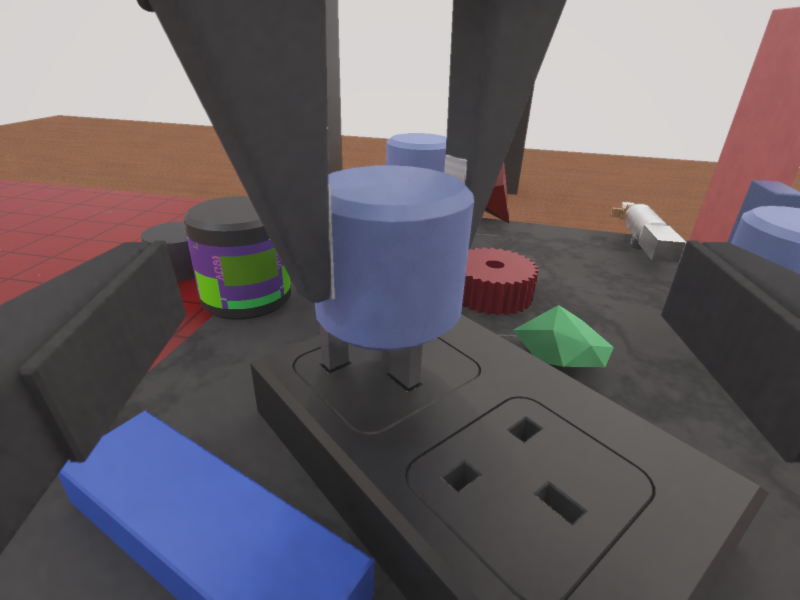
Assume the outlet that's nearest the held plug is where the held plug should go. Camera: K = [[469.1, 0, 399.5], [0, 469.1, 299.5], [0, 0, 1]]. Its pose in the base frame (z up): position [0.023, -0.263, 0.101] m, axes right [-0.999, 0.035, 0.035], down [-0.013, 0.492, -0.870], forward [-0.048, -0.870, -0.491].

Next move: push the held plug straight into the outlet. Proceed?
Yes. It's lined up and straight, so slide it straight in.
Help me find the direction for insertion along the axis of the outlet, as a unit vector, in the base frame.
[0.00, 0.00, -1.00]
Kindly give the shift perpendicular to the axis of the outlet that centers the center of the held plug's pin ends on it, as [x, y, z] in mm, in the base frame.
[0.0, 0.0, 0.0]
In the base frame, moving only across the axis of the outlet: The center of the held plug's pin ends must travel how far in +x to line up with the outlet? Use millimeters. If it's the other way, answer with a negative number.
0.0
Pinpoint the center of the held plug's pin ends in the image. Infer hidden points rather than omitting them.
(387, 365)
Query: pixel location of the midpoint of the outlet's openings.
(387, 365)
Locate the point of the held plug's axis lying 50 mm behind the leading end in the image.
(391, 190)
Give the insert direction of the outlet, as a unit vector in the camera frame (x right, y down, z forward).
[-0.03, 0.87, 0.49]
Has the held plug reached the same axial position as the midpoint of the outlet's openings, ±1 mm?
yes
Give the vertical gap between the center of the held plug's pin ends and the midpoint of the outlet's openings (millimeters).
0.2 mm
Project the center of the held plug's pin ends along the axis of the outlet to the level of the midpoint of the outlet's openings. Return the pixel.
(387, 365)
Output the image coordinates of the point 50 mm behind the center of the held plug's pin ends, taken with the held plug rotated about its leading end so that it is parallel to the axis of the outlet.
(391, 190)
